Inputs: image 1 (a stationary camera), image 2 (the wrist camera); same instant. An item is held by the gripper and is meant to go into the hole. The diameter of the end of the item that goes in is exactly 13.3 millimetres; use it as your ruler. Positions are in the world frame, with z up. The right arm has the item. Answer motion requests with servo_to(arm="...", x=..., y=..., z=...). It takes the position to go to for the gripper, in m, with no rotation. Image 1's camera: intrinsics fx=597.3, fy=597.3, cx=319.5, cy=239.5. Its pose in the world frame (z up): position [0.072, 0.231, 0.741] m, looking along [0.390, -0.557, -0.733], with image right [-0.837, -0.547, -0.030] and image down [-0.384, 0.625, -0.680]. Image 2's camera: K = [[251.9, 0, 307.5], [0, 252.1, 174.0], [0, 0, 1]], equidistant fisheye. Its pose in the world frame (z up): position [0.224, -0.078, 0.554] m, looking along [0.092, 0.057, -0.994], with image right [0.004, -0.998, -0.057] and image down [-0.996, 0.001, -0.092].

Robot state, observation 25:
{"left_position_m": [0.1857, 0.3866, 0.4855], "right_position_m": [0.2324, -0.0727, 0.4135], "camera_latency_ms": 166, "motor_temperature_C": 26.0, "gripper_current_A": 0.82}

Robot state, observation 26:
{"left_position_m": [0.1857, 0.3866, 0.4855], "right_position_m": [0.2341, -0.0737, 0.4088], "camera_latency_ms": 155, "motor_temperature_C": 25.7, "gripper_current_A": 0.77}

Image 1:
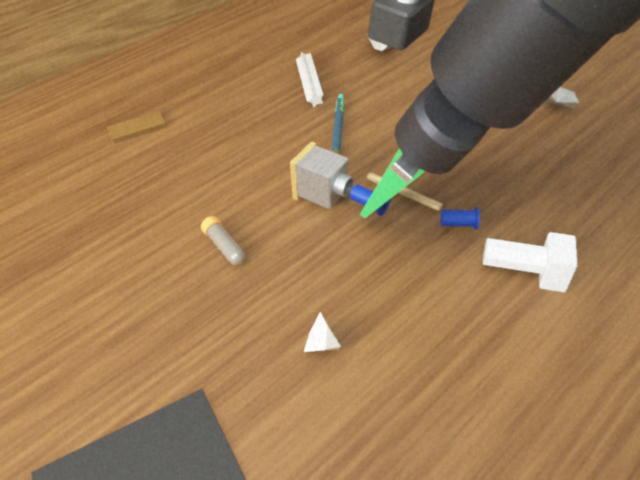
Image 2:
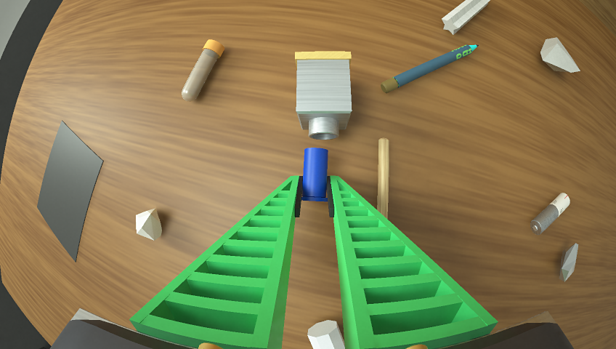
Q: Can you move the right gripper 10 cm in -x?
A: servo_to(arm="right", x=0.1341, y=-0.0737, z=0.4088)
